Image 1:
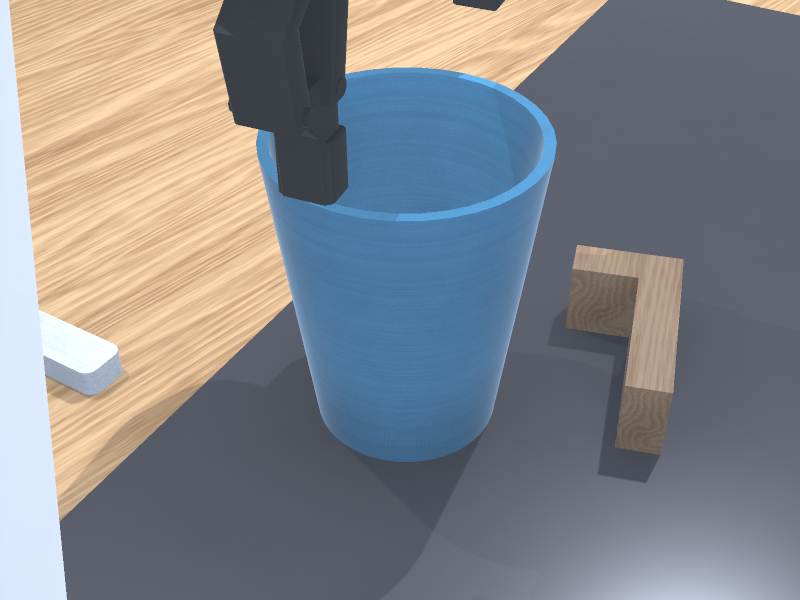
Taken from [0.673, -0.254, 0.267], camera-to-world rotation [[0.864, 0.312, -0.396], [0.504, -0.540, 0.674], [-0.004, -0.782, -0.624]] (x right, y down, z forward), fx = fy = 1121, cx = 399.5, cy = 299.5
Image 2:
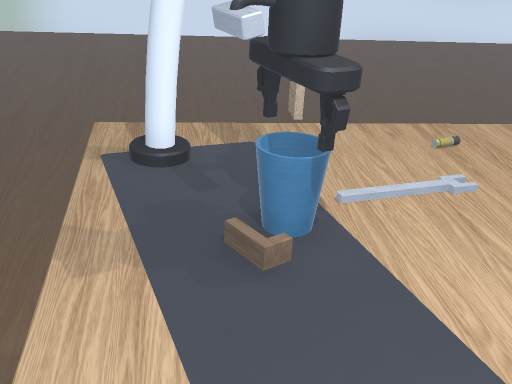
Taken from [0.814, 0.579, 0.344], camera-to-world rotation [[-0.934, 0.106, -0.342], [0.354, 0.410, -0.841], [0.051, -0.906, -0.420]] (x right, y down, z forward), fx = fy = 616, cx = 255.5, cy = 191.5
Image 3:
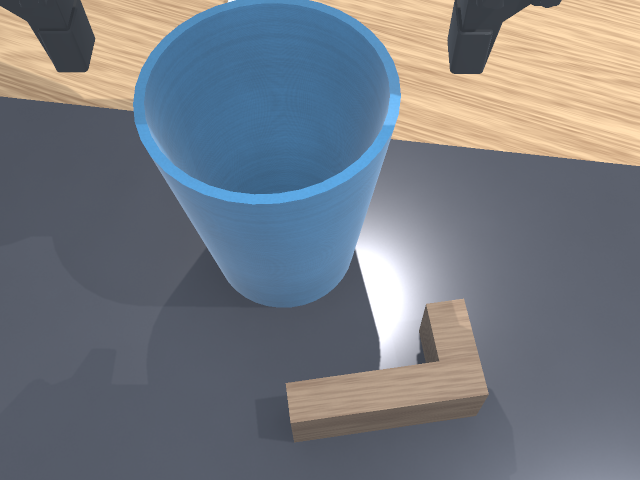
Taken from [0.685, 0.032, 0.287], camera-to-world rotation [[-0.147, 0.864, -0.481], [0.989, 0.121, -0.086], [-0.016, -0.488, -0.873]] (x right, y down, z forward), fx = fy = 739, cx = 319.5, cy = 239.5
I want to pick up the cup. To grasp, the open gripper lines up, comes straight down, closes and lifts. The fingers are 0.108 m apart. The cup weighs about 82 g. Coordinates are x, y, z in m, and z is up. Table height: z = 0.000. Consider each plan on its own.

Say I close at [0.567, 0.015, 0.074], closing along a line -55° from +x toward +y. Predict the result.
It slips out as the fingers close.

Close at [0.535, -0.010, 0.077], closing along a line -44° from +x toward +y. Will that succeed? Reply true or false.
true

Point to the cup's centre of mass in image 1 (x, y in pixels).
[406, 285]

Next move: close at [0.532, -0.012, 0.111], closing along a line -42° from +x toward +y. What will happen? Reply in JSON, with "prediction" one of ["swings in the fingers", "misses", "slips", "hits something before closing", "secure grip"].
{"prediction": "misses"}

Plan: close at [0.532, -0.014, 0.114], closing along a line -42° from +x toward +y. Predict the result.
The fingers miss it, and close on air.
